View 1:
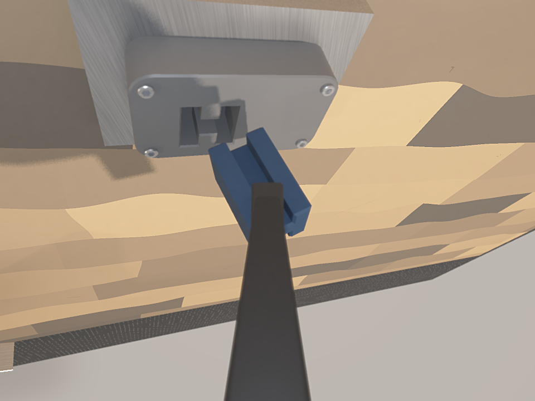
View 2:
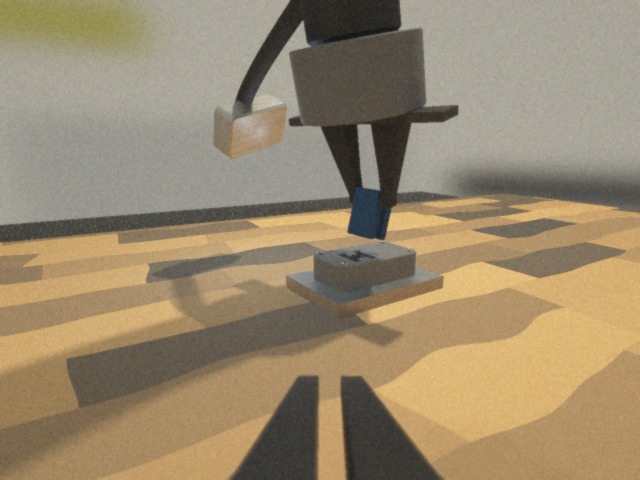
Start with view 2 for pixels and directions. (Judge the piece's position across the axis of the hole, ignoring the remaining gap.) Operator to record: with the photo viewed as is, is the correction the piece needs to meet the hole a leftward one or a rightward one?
Leftward

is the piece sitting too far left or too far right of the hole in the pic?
too far right

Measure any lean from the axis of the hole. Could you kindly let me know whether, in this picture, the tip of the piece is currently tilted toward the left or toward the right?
The tip is tilted toward the left.

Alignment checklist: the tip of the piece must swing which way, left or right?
right

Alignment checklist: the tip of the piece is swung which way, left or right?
left

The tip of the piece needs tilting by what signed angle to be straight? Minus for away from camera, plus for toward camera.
-9.1°

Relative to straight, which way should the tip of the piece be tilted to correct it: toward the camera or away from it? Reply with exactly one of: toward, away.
away

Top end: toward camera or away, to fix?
toward

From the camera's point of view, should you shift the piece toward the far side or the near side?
The near side
